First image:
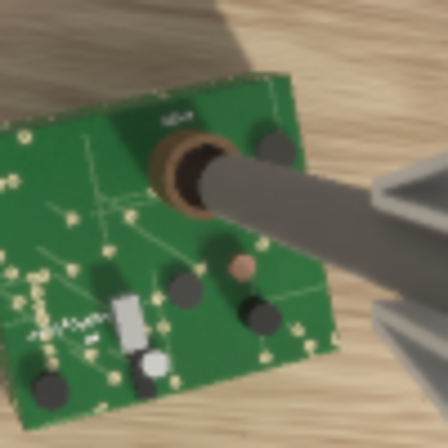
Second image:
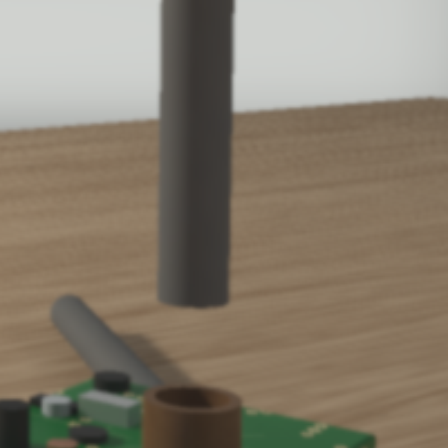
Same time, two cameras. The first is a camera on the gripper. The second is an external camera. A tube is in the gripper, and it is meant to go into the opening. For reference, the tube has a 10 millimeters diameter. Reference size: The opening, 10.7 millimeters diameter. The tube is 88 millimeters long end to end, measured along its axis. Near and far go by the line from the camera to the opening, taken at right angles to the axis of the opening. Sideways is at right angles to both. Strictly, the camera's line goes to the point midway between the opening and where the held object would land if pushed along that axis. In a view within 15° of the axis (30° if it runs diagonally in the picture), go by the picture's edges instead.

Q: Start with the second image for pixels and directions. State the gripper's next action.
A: It's lined up and straight, so push it straight in.
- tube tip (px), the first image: (231, 186)
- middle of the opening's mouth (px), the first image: (206, 177)
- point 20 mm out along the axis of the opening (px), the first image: (242, 189)
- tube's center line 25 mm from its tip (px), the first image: (283, 205)
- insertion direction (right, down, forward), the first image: [-0.31, 0.00, 0.95]
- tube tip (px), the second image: (192, 300)
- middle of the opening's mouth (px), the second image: (192, 397)
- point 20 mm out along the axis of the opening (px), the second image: (194, 262)
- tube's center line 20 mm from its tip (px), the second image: (195, 163)
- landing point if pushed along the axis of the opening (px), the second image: (191, 397)
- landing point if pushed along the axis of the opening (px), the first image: (206, 178)

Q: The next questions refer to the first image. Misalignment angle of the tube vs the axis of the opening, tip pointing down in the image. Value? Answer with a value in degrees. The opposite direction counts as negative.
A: 0.0
